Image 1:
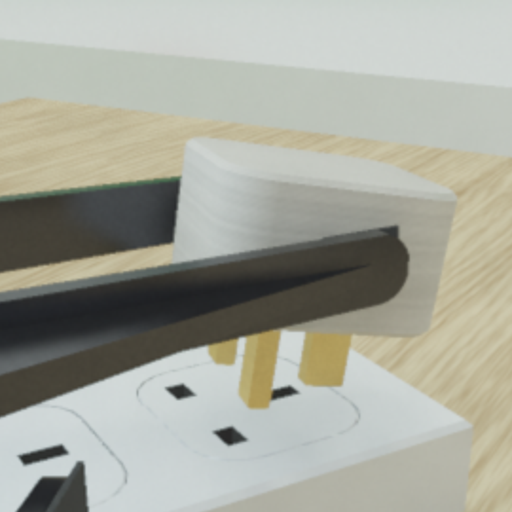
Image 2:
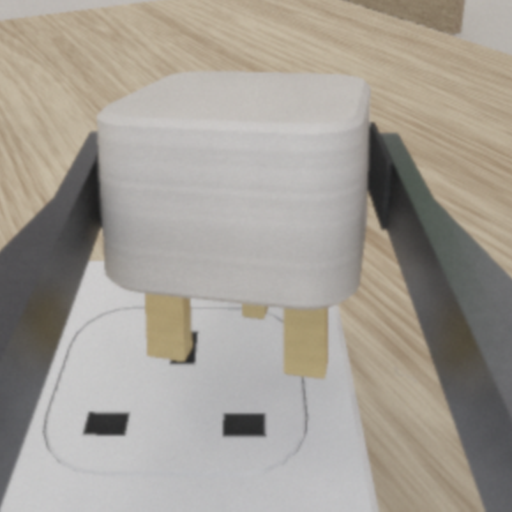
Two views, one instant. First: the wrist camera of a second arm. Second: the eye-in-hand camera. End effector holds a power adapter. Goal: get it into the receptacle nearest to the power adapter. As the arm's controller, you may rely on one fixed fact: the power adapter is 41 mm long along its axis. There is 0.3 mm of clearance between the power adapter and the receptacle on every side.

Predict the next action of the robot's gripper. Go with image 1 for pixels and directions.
Swing the power adapter's upper end 9° left and 6° to the near side, pivoting on its lower end. Turn it 13° counterclockwise, as seen from its upper end. Move the power adapter 7.3 mm left and 9.4 mm to the far side. Then push it straight in.
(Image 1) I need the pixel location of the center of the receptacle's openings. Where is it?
(246, 401)
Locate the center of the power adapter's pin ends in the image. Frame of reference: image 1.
(283, 382)
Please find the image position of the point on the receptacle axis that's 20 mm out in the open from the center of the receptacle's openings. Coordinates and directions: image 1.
(244, 310)
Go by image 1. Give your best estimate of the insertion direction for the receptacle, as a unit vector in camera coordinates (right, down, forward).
[-0.02, 0.89, 0.45]
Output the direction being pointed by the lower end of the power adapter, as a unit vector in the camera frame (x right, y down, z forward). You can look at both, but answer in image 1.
[-0.17, 0.93, 0.34]
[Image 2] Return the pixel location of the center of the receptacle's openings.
(180, 378)
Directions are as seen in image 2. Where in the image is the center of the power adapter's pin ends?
(249, 330)
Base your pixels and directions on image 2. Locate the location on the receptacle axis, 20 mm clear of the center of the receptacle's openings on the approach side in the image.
(177, 282)
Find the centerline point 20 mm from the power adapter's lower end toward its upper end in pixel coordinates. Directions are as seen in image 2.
(248, 219)
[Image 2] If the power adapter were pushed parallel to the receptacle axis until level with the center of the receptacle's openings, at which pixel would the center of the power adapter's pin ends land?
(248, 371)
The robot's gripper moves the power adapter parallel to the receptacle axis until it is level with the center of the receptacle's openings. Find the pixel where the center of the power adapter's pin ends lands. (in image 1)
(283, 423)
